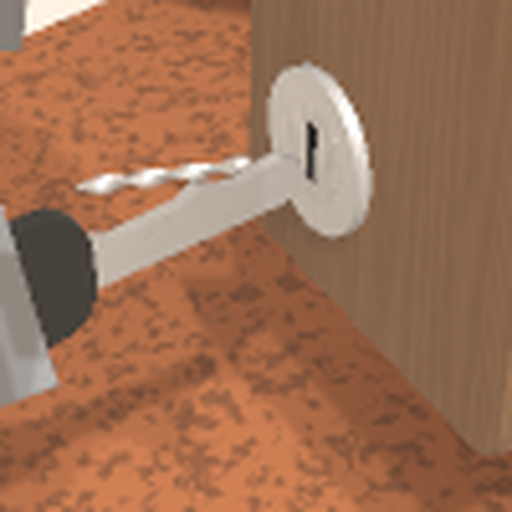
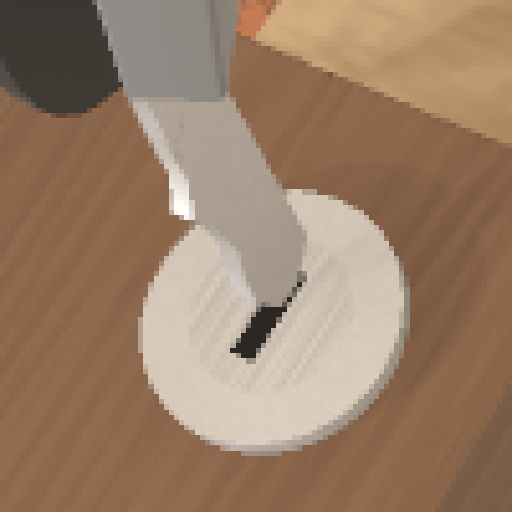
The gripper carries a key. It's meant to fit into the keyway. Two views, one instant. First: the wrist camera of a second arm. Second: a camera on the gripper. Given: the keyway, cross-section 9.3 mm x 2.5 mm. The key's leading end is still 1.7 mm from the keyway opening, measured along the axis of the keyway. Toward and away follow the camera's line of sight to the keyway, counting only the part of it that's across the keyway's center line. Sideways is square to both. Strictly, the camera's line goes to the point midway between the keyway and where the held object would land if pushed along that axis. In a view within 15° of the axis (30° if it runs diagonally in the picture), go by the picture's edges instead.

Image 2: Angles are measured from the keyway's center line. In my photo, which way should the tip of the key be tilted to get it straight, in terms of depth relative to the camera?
Away from the camera
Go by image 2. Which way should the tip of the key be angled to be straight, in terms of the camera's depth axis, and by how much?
Away from the camera, 6°
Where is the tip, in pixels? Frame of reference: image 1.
(298, 165)
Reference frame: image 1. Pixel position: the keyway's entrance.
(311, 152)
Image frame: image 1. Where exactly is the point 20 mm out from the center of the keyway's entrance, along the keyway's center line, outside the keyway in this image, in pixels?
(183, 189)
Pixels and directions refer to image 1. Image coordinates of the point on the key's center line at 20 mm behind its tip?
(176, 219)
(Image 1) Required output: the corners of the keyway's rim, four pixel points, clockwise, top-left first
(308, 120), (317, 128), (314, 184), (305, 176)
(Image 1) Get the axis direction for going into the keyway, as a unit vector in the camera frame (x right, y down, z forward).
[0.87, -0.22, 0.43]
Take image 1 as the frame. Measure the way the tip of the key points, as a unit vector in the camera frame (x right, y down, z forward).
[0.83, -0.34, 0.44]
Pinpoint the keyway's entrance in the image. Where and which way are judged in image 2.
(269, 313)
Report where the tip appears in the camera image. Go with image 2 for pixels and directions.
(279, 290)
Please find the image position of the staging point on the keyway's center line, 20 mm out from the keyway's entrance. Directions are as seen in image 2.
(185, 208)
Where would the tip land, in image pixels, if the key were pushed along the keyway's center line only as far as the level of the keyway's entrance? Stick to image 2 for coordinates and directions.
(285, 299)
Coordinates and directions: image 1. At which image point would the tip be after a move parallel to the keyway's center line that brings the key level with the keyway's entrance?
(308, 161)
